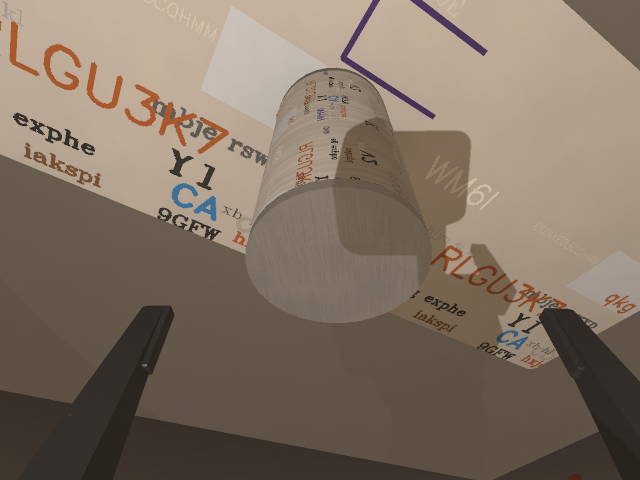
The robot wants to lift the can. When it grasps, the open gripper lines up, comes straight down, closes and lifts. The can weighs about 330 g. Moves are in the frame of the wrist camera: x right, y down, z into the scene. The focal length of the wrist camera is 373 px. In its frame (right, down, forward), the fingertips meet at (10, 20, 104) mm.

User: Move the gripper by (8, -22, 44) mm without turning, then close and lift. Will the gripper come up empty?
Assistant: No.
